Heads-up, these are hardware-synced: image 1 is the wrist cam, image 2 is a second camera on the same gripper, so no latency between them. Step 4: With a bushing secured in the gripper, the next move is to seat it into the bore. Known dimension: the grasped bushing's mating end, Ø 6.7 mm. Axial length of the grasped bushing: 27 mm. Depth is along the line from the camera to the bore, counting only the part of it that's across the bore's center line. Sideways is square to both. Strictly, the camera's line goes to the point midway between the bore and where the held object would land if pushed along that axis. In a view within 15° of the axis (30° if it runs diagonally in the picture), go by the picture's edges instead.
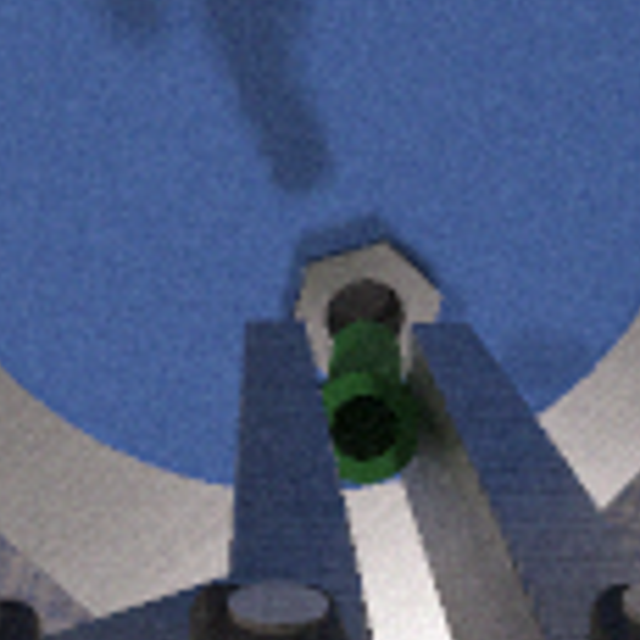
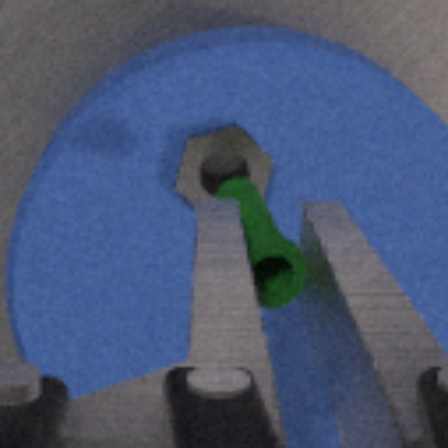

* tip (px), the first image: [366, 354]
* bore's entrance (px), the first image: [365, 318]
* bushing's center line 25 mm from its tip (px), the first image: [364, 422]
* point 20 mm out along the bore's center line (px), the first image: [386, 372]
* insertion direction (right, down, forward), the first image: [0.02, -0.21, 0.98]
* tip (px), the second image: [237, 199]
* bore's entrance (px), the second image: [224, 174]
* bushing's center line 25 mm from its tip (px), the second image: [269, 268]
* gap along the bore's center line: 0.0136 m
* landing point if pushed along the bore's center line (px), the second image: [232, 173]
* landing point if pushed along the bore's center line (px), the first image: [353, 319]
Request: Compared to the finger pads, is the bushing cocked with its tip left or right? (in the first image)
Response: right
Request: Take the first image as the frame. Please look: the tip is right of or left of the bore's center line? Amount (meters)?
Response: left, 0.0012 m
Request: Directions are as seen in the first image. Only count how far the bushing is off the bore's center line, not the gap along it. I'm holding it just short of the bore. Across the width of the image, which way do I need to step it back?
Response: To the right.
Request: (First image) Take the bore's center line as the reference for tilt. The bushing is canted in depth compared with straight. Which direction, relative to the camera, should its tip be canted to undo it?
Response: Toward the camera
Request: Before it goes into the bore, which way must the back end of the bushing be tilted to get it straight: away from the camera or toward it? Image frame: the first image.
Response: The back end must be tilted 5° away from the camera.
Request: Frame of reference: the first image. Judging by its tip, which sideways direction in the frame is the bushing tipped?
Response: Right
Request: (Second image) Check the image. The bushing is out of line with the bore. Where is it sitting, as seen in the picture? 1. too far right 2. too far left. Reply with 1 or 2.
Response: 1
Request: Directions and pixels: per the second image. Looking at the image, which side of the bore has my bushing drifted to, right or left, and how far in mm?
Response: Right, 1.2 mm
